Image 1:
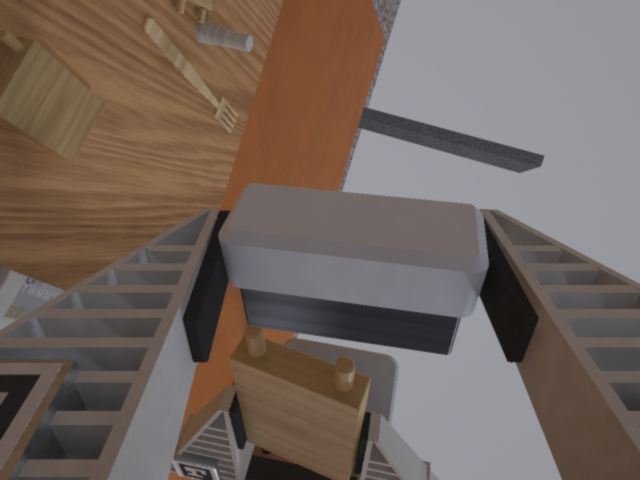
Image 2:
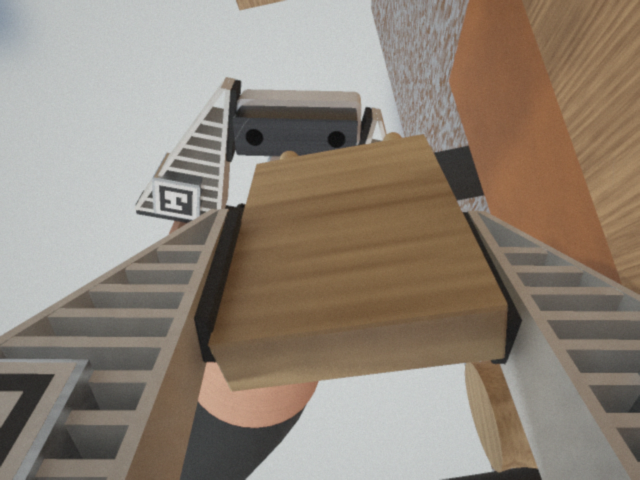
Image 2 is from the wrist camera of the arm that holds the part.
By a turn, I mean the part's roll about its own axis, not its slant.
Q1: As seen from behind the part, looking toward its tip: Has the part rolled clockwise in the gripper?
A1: no
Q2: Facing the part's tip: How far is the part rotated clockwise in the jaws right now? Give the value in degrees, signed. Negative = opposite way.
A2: 11
